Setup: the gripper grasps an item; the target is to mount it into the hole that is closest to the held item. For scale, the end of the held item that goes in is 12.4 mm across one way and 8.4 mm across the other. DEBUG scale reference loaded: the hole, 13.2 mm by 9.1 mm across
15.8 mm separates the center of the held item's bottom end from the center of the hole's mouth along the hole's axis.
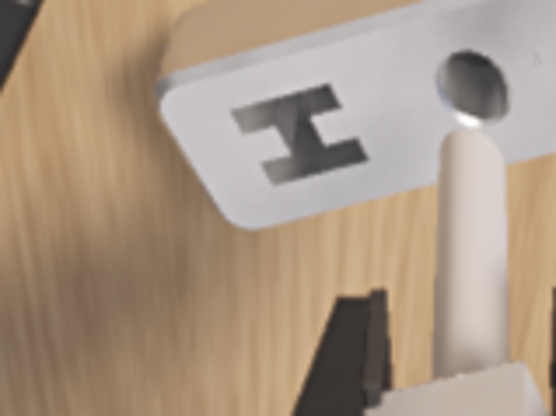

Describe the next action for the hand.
It's lined up and straight, so push it straight in.
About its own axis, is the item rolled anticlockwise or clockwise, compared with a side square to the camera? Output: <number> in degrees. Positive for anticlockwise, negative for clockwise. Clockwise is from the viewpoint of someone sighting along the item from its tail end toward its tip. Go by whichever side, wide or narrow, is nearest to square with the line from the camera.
19.1
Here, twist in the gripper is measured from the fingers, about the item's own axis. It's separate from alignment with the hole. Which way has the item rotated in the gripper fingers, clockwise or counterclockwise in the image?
Counterclockwise
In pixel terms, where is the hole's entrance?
(474, 89)
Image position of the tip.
(472, 163)
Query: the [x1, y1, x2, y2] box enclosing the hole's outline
[440, 53, 507, 123]
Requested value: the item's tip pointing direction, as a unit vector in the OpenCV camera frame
[-0.02, -0.58, 0.82]
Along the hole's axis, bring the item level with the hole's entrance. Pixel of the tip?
(472, 89)
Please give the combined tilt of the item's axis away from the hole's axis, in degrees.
0.0
